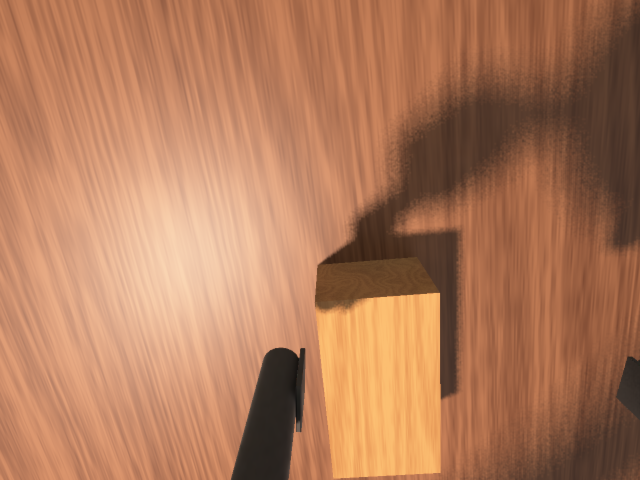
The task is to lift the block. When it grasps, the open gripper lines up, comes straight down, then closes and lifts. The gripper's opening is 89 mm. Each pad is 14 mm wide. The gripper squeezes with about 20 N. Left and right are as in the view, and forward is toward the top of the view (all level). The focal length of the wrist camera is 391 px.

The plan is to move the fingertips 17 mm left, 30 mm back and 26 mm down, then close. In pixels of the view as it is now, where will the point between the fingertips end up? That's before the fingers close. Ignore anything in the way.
(385, 397)

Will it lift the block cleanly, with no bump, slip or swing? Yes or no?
No

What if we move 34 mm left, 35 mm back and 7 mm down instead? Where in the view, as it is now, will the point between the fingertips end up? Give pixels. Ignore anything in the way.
(339, 448)

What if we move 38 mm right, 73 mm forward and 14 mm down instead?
(620, 102)

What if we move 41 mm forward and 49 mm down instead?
(430, 195)

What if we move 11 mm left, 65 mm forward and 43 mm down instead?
(408, 129)
